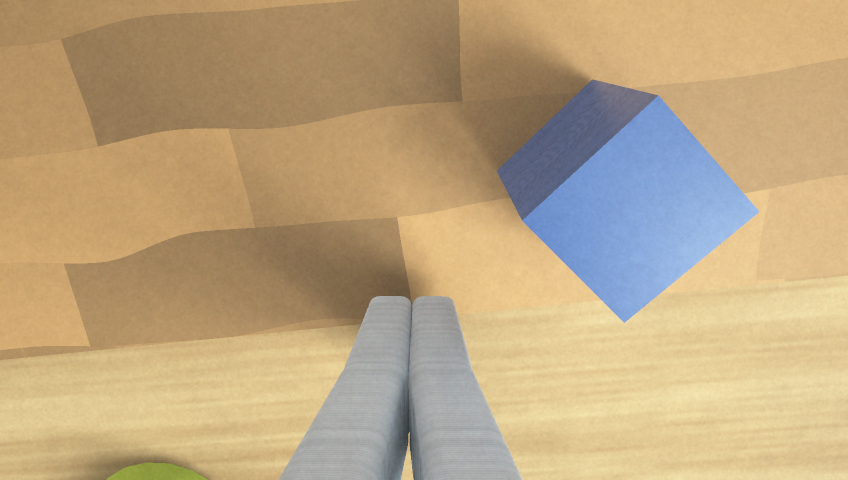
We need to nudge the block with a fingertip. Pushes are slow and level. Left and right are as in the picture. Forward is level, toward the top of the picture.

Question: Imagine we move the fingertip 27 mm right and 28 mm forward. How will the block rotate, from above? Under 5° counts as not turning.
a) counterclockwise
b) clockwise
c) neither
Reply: c
